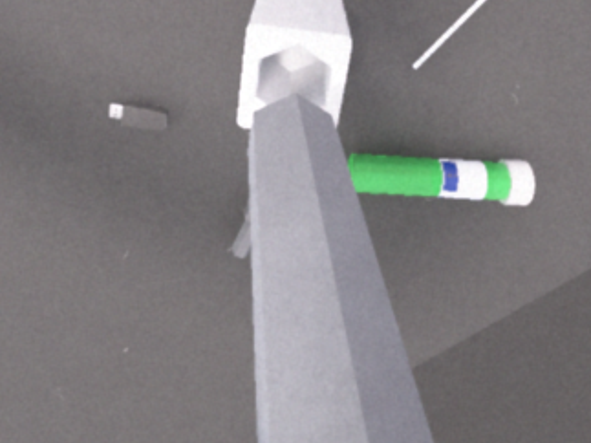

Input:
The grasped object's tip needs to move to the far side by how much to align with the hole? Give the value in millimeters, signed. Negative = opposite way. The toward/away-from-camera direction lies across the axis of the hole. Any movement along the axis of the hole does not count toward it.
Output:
3.4

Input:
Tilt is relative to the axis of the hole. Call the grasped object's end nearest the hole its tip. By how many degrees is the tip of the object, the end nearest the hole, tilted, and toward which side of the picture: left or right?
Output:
7° to the left

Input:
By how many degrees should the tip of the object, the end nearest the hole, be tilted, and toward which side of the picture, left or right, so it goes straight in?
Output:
7° to the right

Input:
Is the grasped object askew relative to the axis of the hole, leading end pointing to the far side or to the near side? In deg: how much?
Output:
3 degrees to the near side

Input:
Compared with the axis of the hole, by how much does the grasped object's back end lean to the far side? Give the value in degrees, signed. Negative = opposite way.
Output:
3
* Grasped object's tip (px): x=290, y=132
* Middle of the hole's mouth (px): x=293, y=83
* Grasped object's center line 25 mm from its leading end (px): x=297, y=178
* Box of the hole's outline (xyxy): [254, 46, 332, 118]
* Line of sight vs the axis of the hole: 26 degrees
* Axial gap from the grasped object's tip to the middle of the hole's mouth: 45.5 mm
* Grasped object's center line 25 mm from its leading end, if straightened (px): x=287, y=175
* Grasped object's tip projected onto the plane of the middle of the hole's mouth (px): x=292, y=76
